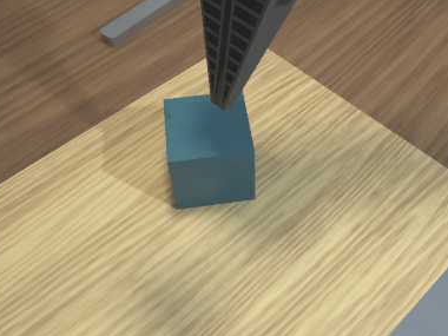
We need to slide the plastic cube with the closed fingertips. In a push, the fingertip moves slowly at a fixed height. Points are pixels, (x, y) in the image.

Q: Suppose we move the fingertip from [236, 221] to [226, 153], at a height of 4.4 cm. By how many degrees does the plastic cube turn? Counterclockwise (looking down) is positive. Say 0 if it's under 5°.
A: 22
